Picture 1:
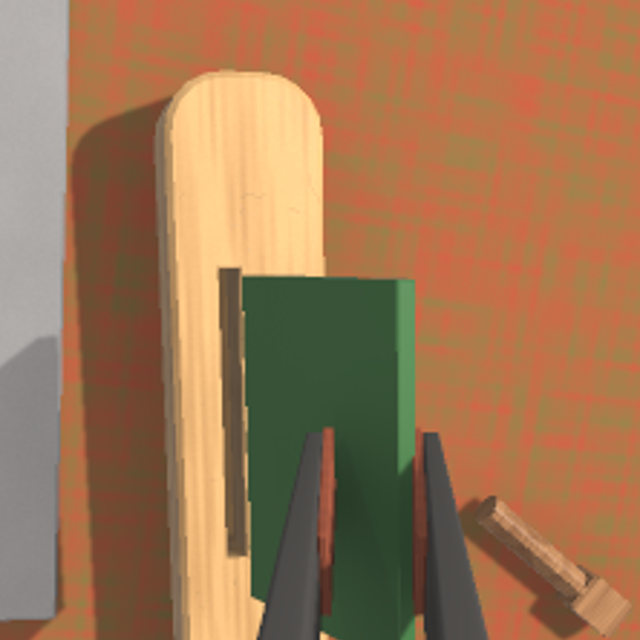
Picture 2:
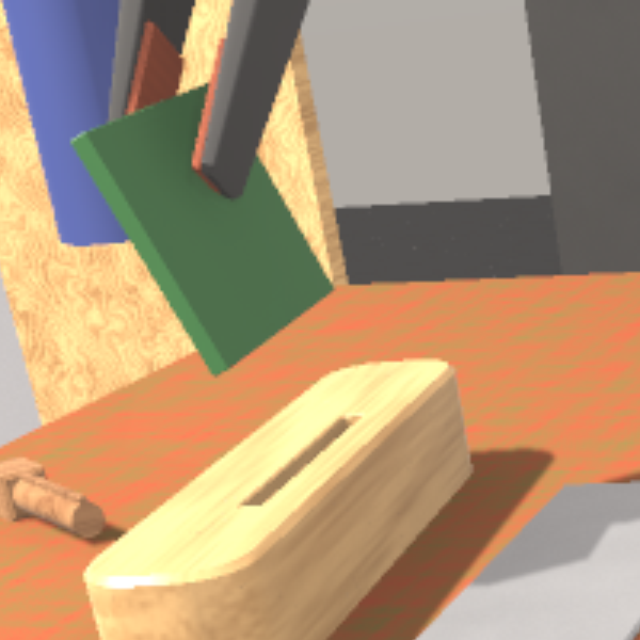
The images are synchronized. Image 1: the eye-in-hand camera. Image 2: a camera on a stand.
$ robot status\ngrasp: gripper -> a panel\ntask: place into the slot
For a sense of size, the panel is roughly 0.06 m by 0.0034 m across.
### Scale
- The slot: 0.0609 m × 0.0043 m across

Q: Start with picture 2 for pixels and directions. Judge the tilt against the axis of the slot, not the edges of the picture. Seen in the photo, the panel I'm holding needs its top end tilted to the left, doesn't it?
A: No
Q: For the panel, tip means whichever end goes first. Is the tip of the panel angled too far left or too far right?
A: Too far right
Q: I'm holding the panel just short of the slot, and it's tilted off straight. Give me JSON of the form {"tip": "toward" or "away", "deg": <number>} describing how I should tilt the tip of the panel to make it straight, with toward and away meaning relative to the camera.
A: {"tip": "away", "deg": 7.6}
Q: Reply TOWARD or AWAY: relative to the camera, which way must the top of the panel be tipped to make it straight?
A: TOWARD
